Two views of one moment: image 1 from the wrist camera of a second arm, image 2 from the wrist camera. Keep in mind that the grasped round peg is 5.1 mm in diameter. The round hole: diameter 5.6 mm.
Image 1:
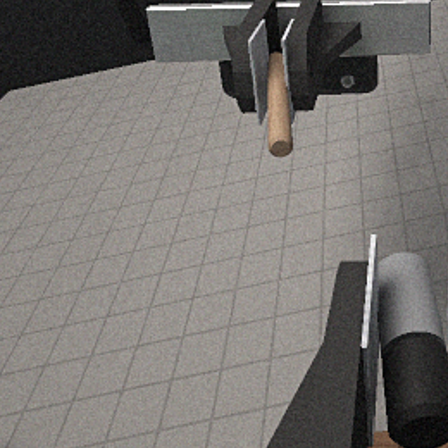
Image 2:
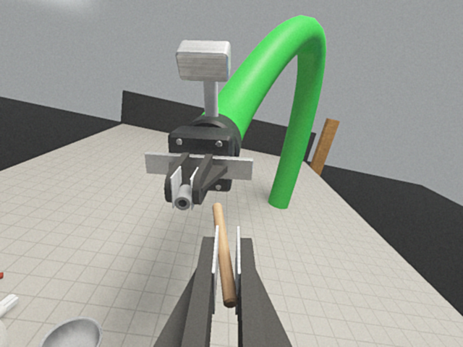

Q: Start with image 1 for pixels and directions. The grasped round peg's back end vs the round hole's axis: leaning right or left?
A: Left

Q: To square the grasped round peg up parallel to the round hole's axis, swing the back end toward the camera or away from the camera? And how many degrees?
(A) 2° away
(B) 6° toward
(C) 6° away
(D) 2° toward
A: B

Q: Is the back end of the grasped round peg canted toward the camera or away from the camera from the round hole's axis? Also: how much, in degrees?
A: 6° away

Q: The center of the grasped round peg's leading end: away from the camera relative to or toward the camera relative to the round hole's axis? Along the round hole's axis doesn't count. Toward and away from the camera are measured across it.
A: Toward
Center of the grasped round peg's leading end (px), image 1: (280, 148)
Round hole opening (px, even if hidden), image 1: (401, 272)
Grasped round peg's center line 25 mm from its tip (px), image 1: (278, 100)
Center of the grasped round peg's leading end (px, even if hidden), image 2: (216, 206)
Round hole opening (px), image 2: (182, 203)
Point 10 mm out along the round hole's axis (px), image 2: (180, 211)
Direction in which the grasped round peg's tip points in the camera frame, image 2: [-0.14, -0.47, 0.87]
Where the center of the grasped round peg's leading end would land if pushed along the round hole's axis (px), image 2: (217, 185)
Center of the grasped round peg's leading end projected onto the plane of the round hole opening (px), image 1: (270, 229)
